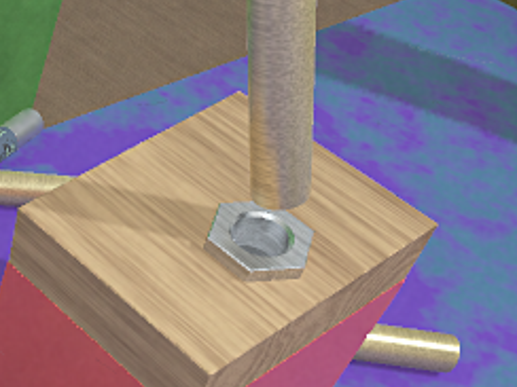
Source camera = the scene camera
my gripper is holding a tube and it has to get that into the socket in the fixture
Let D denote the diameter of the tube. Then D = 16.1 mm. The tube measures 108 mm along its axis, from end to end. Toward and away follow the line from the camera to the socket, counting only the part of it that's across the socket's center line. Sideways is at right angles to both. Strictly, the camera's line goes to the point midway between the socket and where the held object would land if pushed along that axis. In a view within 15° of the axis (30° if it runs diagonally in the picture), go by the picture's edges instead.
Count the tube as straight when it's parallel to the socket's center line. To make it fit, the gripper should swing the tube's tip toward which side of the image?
Left
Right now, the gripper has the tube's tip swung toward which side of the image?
Right
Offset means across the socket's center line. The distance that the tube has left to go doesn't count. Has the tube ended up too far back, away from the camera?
Yes
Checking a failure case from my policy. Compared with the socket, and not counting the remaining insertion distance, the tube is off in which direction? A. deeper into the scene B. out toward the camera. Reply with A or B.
A
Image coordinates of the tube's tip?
(280, 192)
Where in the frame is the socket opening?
(261, 233)
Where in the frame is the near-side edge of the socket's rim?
(253, 251)
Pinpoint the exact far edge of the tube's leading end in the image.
(287, 176)
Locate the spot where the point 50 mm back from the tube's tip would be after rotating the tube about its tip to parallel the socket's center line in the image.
(344, 47)
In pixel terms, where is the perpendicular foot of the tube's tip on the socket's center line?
(274, 204)
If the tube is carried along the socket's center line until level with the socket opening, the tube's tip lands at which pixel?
(267, 222)
